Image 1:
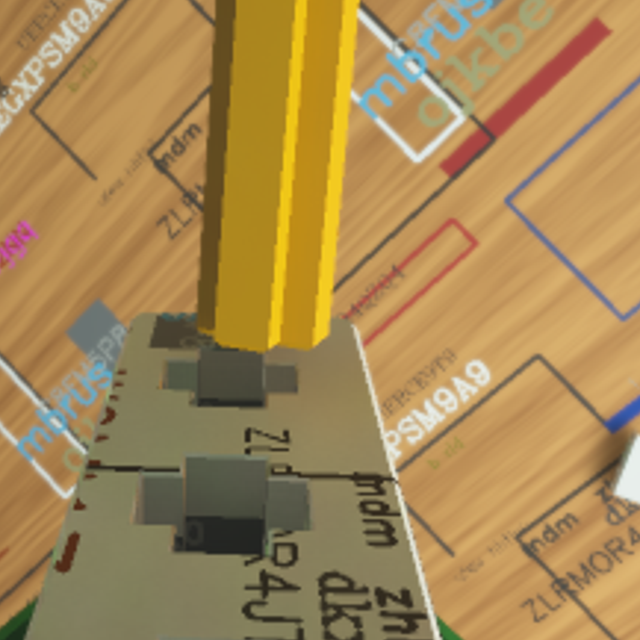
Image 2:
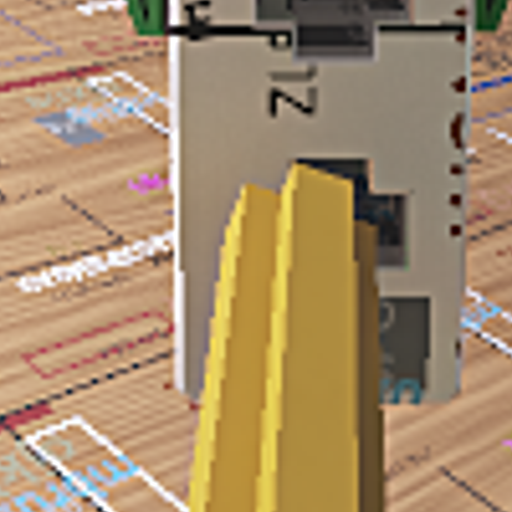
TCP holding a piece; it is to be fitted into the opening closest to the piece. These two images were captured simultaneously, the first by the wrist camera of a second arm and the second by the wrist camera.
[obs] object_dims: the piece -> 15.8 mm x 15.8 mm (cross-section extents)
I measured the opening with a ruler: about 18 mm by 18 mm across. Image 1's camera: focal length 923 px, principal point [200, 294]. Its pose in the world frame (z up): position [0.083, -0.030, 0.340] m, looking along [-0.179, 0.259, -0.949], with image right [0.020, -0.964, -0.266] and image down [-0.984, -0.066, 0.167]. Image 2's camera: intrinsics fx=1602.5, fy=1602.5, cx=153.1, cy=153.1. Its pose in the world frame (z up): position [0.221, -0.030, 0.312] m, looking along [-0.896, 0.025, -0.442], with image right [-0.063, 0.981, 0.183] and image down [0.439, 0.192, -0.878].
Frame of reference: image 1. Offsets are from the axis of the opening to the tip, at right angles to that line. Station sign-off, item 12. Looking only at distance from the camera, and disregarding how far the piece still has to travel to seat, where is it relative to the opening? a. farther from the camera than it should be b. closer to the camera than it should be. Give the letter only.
b

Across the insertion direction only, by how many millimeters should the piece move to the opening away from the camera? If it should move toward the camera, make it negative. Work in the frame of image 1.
+3.0 mm

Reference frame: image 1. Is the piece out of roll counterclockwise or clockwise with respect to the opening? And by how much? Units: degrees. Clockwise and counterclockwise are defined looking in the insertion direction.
Clockwise, 20°

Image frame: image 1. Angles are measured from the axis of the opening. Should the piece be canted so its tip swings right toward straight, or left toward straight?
Right

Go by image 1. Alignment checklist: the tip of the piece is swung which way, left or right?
left

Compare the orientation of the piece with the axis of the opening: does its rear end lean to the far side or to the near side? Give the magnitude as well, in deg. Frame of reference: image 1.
Far side, 9°
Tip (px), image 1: [261, 337]
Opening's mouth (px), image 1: [230, 375]
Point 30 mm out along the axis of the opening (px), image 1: [235, 156]
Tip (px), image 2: [300, 226]
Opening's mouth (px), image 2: [331, 232]
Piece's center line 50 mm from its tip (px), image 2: [286, 485]
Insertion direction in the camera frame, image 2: [0.07, -0.27, 0.96]
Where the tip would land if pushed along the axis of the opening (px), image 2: [299, 208]
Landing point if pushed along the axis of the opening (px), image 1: [259, 386]
